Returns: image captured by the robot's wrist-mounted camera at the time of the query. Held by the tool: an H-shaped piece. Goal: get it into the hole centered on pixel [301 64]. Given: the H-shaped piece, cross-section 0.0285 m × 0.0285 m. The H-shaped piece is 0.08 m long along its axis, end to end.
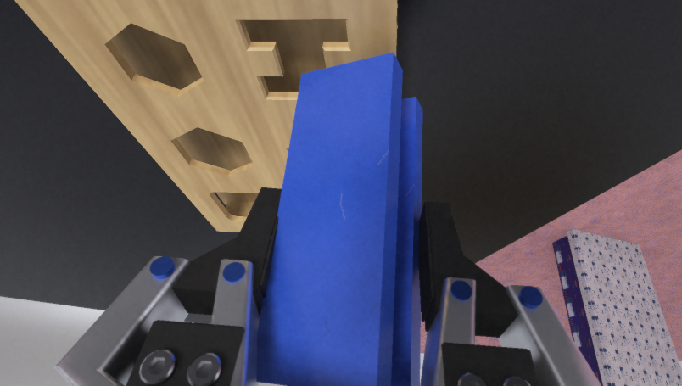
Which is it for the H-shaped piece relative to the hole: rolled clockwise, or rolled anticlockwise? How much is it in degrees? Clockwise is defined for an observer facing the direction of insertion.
Anticlockwise, 20 degrees
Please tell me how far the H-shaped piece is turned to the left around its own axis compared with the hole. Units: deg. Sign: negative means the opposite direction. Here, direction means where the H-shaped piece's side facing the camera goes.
20
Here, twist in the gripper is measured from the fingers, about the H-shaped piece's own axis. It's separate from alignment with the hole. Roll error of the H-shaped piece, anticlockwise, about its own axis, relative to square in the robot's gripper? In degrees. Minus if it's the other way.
26
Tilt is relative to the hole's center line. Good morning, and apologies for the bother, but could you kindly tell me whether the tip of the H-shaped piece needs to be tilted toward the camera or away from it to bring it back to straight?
Away
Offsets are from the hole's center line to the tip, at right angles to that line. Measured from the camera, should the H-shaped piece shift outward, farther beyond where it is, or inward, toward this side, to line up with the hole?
Inward
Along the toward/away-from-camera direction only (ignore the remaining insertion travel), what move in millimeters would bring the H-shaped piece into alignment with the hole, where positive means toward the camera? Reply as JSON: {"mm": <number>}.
{"mm": 1.4}
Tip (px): [365, 93]
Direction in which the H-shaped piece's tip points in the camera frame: [0.07, -0.91, 0.41]
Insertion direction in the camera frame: [0.07, -0.84, 0.54]
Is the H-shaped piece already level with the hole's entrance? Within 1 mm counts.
No
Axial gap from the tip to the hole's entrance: 5.8 mm
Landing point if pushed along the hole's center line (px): [366, 79]
